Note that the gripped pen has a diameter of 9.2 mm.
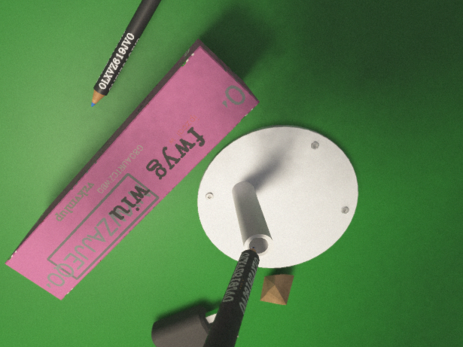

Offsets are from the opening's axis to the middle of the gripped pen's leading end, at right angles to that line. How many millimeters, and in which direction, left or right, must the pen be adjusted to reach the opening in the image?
2.7 mm, right

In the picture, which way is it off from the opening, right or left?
left

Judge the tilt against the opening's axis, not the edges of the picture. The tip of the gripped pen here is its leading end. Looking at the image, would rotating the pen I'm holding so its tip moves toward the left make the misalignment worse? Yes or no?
No

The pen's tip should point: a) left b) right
a

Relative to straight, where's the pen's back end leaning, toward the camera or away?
It's leaning toward the camera.

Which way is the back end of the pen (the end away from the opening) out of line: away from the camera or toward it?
Toward it

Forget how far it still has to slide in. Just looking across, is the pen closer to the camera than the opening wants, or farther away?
closer

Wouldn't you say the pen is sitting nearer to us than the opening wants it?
Yes
